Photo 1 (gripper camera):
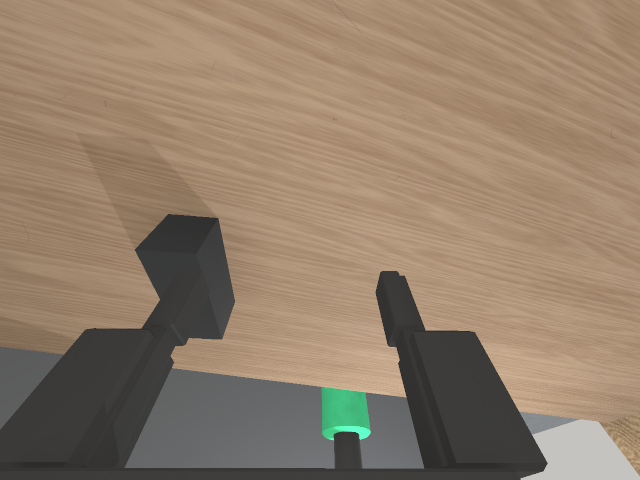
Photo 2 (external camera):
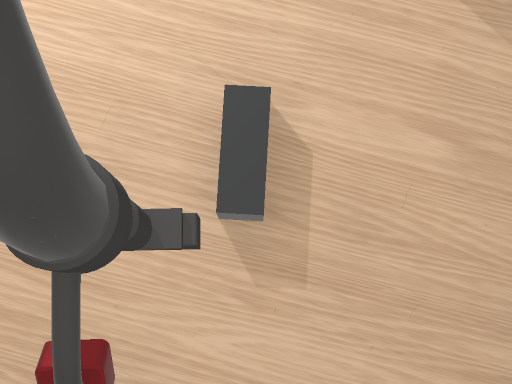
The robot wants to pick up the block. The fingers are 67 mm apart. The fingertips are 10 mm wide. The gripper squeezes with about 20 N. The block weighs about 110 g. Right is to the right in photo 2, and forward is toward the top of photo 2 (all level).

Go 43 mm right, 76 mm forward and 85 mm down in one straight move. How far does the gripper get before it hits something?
About 58 mm
